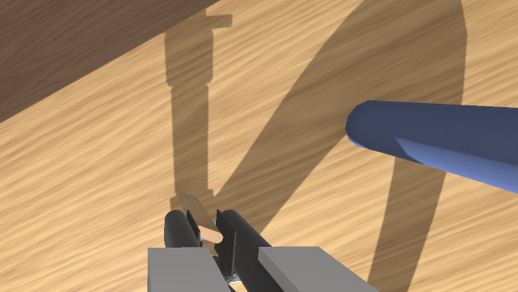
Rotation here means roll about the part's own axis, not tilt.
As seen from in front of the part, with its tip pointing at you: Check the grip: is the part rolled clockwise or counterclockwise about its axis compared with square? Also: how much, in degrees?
counterclockwise, 20 deg
